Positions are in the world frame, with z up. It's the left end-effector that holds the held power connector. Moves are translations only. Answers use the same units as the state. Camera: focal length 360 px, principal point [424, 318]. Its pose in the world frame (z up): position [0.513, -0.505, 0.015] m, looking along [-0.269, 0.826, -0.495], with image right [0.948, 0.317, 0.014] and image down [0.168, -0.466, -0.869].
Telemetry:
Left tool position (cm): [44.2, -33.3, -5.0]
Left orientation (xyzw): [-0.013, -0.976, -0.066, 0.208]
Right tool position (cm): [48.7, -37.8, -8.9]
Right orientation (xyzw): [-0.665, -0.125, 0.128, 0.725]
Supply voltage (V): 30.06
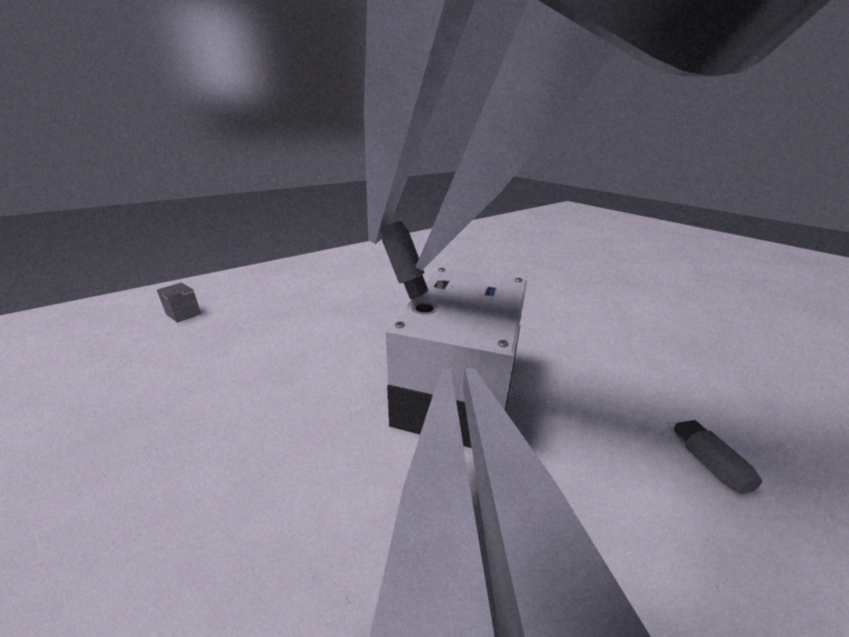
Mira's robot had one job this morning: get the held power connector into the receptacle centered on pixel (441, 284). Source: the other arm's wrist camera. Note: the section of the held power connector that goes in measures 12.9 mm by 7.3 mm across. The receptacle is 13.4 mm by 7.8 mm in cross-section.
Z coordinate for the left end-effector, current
-5.0
